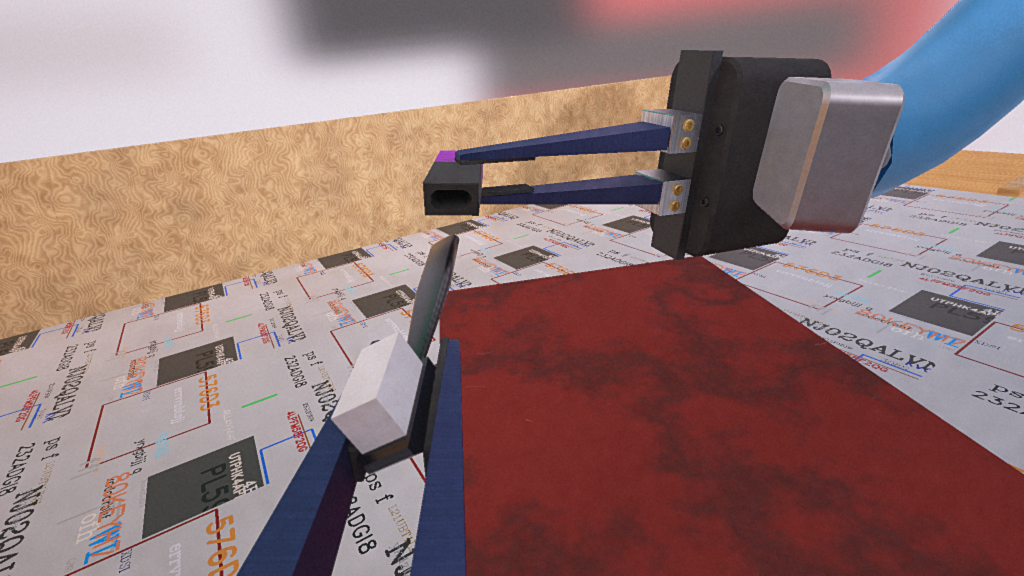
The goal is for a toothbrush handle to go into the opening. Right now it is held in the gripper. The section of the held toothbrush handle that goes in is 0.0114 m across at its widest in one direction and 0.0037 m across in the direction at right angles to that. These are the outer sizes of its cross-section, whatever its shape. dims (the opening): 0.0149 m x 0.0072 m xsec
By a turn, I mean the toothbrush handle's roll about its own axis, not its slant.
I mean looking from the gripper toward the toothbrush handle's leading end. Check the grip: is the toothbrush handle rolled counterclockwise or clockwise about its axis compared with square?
Counterclockwise
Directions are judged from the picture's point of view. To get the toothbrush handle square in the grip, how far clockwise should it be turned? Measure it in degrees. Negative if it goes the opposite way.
+28
